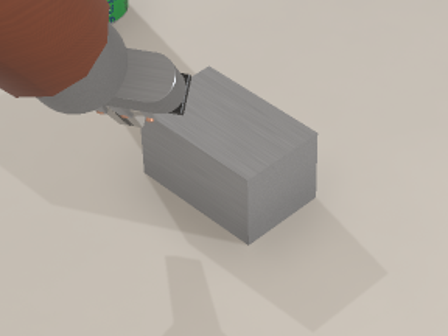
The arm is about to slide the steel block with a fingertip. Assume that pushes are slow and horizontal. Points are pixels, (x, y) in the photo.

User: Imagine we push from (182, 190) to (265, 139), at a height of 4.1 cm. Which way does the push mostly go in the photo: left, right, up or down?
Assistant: right

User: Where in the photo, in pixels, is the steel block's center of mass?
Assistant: (228, 153)

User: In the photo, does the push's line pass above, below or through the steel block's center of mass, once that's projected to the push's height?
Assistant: Below it

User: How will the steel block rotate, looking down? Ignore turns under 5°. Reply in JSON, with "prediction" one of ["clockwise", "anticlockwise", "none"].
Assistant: {"prediction": "anticlockwise"}
